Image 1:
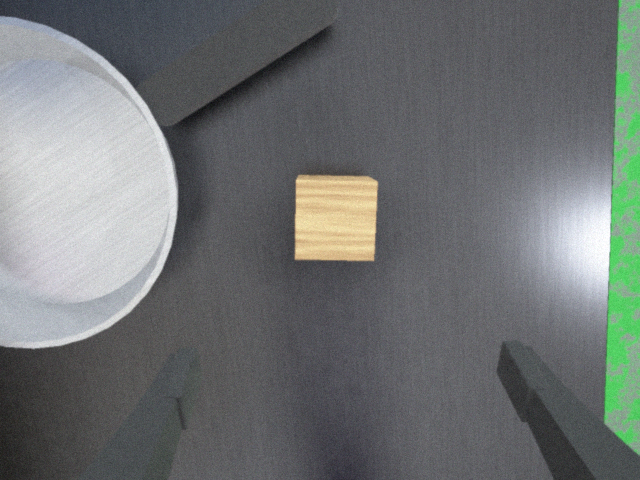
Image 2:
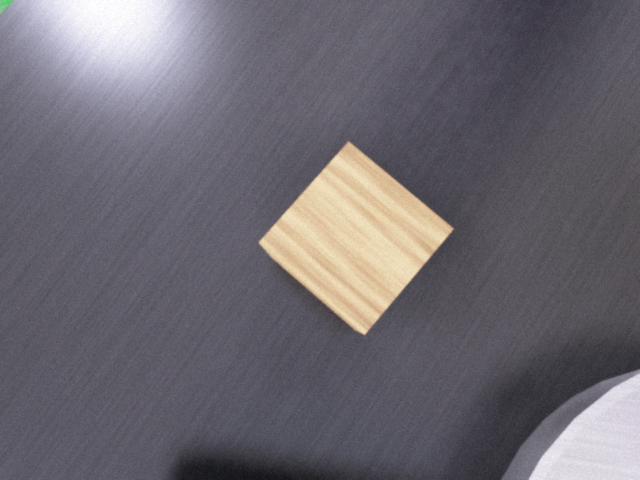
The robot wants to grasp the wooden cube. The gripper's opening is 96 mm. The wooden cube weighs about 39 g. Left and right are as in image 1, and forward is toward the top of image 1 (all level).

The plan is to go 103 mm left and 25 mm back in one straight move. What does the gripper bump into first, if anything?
Nothing
